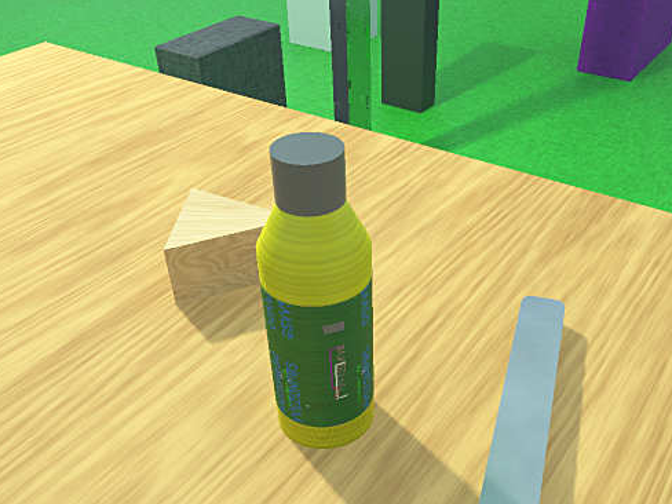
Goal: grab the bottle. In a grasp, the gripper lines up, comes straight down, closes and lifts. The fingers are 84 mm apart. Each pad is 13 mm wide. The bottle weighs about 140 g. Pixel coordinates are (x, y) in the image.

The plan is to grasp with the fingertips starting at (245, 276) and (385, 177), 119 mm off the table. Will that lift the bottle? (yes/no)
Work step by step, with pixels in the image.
Way in: clear.
The fingers overlap it by 21 mm from their tips.
They only catch its edge, so the first finger pushes it aside.
Answer: no
